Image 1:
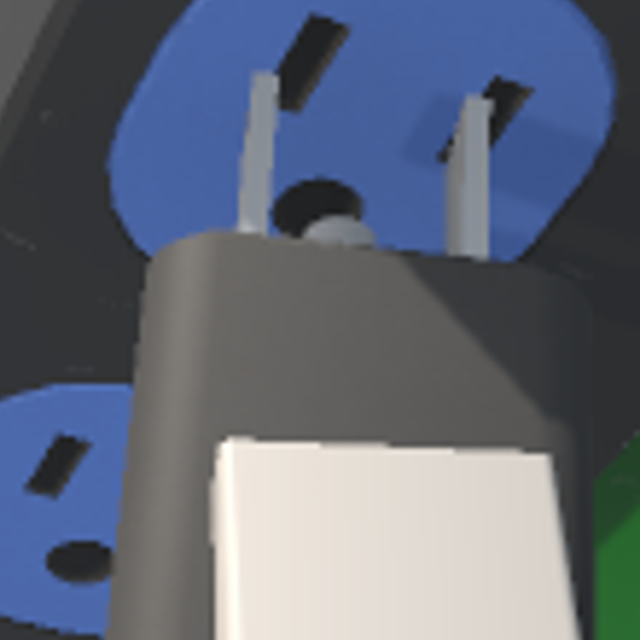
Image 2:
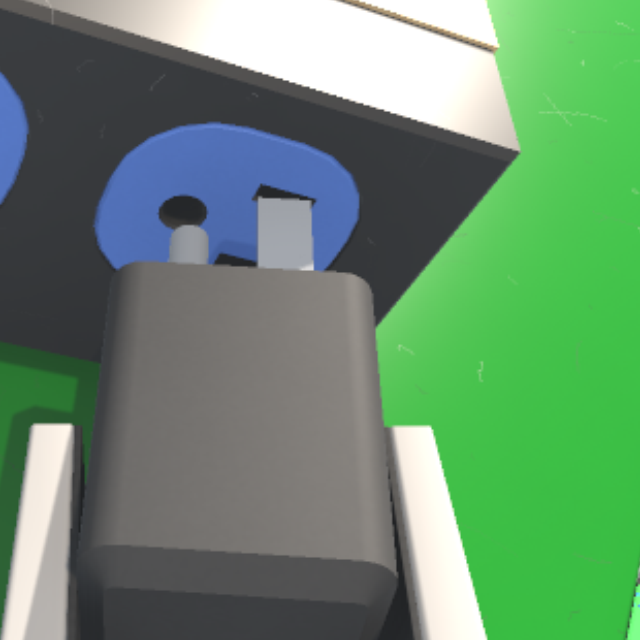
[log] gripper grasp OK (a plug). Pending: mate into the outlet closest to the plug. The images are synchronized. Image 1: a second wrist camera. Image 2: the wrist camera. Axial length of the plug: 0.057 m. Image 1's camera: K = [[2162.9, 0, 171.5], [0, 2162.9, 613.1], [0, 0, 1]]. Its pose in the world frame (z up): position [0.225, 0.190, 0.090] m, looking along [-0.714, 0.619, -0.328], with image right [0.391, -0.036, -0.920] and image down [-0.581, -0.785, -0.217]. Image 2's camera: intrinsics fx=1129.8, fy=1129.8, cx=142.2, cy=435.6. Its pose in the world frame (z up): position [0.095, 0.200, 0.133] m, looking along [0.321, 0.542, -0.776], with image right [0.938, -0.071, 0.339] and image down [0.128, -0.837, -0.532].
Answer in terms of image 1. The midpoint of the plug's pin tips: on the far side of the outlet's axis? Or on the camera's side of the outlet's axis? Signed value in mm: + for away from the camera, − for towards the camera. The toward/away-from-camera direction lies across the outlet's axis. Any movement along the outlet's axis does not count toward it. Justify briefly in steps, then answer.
Image 1: tip at (352, 174), outlet at (358, 151)
Image 2: tip at (236, 239), outlet at (225, 224)
Let g be the gap along the axis, d the offset away from image 1's camera, and s the offset to the right in image 1
s ≈ -0.4 mm
In image 1 it looks 1.4 mm out along the axis: 0.69 g + 0.72 d = 1.4
In image 2 it looks 1.2 mm across the axis (right is positive): -1.0 d + 0.08 s = 1.2
Solving: g = 3.3 mm, d = -1.2 mm
=> -1.2
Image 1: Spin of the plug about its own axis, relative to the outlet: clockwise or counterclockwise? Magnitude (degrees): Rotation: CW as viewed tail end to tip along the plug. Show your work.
Across its tip, its midline runs from (241, 162) to (464, 186)
Matched to the outlet, that would run from (250, 137) to (451, 210)
So it's rolled about 19° counterclockwise
=> Counterclockwise, 19 degrees
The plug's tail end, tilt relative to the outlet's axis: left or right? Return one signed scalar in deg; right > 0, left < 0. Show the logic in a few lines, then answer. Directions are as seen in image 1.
Tip at (352, 174)
10 mm back along its center line: (346, 298)
If it were straight, that would be at (361, 291)
The difference has a component of 15.8 px left
At about 16.58 px/mm, that's 15.8 / 16.58 = 1.0 mm
Its tail end leans asin(1.0 / 10) = 6° that way, so its tip points right
=> -6
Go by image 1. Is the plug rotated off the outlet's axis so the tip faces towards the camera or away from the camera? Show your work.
If it were straight, the plug would be seen about 44° from end-on
It's seen about 48° from end-on
Its tail end leans 48 - 44 = 4° away from the camera, so its tip points towards the camera
=> Towards
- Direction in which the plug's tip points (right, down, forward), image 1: [0.08, -0.86, 0.51]
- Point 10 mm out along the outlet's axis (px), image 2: (229, 283)
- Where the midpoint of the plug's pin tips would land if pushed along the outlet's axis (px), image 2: (235, 220)
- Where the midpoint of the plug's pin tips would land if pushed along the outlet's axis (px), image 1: (350, 137)
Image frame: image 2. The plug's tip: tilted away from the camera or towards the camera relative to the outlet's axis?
Away
